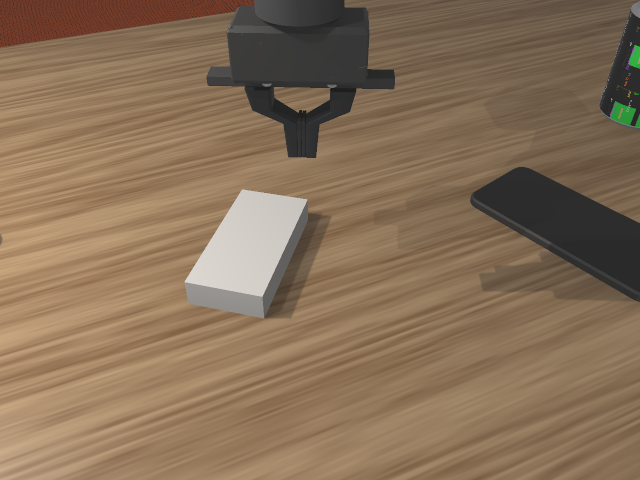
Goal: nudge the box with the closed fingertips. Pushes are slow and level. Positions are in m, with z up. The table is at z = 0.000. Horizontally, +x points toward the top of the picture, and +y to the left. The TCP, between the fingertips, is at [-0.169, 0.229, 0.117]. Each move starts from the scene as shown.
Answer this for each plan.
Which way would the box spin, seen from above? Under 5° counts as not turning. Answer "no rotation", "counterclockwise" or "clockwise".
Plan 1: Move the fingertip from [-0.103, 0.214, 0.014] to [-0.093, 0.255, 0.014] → counterclockwise
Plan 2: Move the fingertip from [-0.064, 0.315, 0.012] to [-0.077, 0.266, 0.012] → clockwise
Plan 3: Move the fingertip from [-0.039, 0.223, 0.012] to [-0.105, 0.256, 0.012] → no rotation
